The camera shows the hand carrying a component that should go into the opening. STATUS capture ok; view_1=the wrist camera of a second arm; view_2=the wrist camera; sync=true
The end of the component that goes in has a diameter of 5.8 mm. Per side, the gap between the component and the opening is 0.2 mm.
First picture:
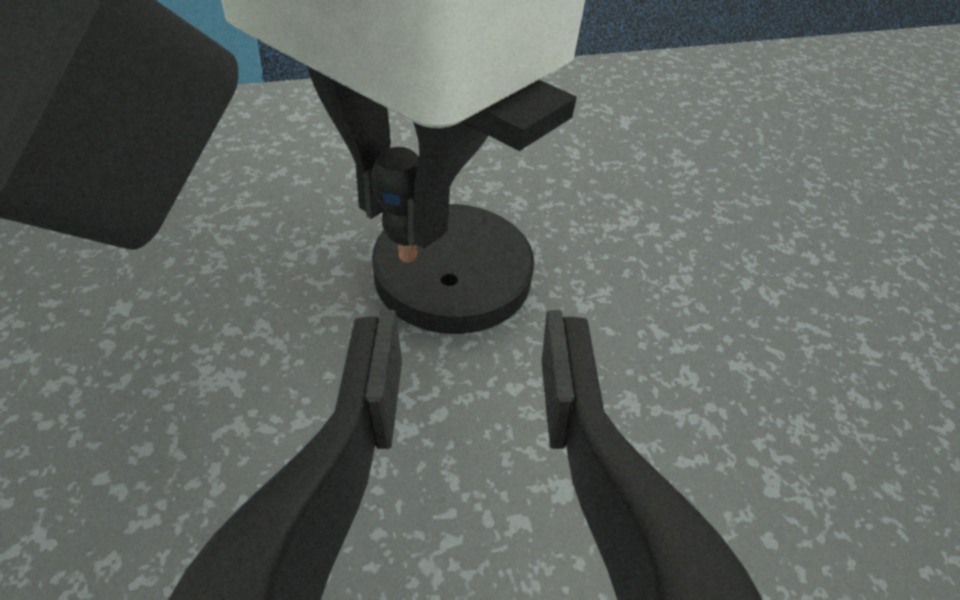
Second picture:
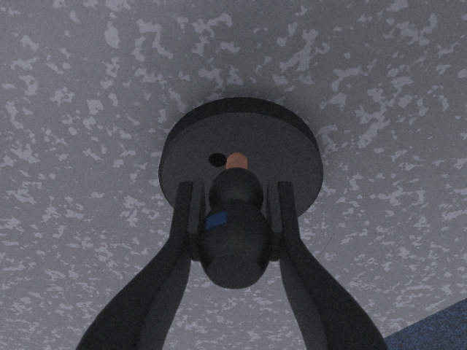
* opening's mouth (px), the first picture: (449, 279)
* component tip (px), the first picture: (408, 258)
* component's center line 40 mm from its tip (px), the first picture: (397, 160)
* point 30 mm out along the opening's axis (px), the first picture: (451, 213)
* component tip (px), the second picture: (237, 157)
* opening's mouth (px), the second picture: (217, 160)
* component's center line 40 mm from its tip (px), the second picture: (234, 270)
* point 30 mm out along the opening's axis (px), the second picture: (212, 228)
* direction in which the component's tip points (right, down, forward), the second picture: [0.01, -0.61, 0.80]
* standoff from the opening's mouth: 14 mm
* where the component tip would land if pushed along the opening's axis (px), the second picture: (237, 129)
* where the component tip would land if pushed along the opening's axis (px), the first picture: (409, 289)
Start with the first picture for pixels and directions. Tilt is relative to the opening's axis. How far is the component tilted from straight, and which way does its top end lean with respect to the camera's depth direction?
3 degrees, top end toward the camera
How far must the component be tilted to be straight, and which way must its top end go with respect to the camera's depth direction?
3 degrees, top end away from the camera
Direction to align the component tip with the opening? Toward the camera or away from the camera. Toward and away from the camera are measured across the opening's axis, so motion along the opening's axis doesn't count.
away
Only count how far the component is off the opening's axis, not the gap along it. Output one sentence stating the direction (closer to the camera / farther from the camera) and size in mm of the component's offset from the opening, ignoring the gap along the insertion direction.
The component is 5 mm closer to the camera.
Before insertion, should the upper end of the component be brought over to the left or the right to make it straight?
right
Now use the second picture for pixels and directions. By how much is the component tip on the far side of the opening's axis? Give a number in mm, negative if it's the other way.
-13
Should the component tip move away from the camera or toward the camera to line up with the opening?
away
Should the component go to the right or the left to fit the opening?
It should go to the left.
